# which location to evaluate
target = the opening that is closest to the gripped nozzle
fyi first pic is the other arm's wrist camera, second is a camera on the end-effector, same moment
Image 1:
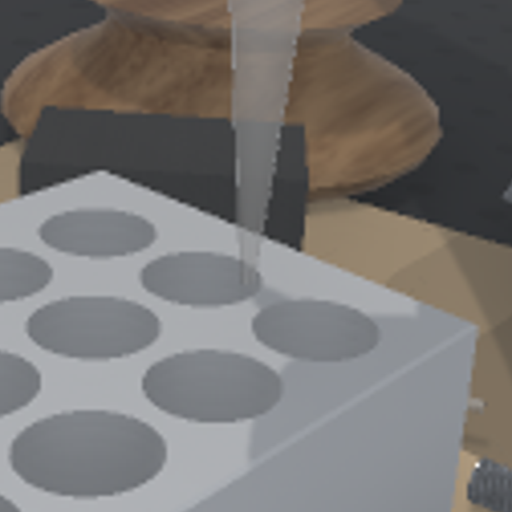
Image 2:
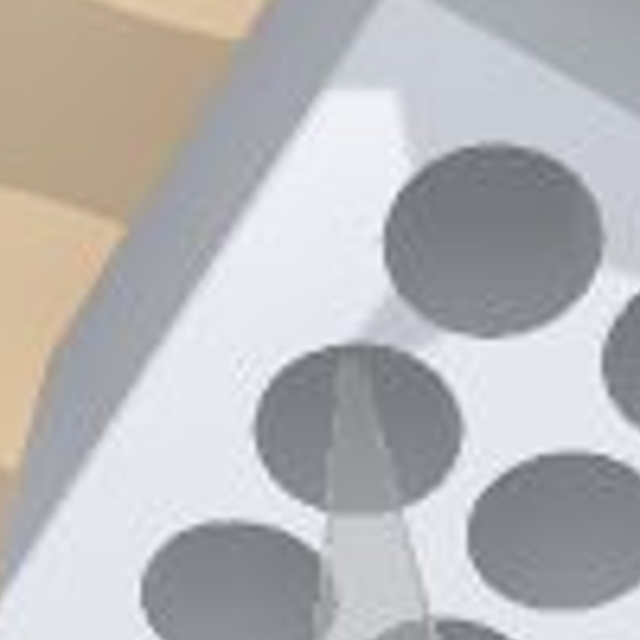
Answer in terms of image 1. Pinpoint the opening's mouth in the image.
(201, 278)
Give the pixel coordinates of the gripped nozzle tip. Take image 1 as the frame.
(247, 280)
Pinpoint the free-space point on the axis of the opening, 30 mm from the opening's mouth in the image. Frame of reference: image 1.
(214, 75)
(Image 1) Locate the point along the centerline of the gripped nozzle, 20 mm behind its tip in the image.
(256, 152)
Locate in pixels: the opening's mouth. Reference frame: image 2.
(358, 432)
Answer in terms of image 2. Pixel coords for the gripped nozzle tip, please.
(350, 367)
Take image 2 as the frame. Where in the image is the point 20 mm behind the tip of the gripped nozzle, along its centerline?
(364, 516)
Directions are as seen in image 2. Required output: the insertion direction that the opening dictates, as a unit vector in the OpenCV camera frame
[0.00, -0.46, 0.89]
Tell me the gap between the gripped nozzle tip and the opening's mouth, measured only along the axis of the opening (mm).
0.2
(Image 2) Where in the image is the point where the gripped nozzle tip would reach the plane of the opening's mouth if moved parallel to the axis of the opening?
(350, 366)
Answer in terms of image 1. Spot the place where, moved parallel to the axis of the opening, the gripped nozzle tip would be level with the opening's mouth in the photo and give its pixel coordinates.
(247, 282)
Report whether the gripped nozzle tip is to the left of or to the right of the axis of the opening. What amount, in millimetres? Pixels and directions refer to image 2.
0.8 mm left
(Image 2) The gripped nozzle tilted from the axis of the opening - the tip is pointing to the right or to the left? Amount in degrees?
4° left
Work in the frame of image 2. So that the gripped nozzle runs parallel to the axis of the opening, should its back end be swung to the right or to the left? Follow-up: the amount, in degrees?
4° left
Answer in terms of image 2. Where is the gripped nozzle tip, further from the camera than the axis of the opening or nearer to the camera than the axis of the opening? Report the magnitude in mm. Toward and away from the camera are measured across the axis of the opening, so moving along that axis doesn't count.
6.3 mm nearer
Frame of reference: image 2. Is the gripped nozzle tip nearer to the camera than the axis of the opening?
Yes
